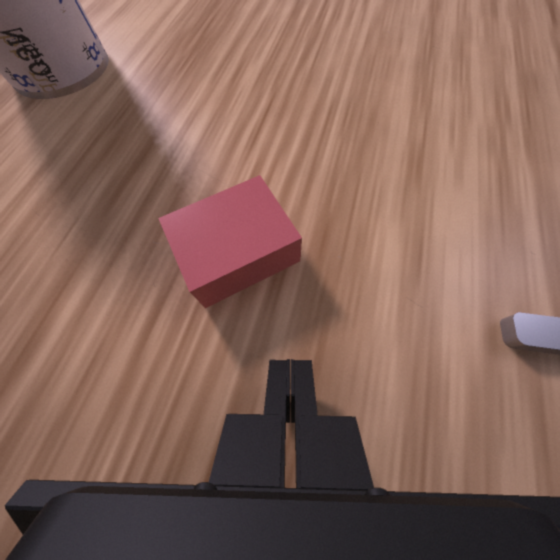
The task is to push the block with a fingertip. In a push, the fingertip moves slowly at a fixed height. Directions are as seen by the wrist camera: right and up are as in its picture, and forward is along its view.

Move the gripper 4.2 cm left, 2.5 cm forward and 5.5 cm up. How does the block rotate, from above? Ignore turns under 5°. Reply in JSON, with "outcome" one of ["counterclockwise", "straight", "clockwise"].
{"outcome": "clockwise"}
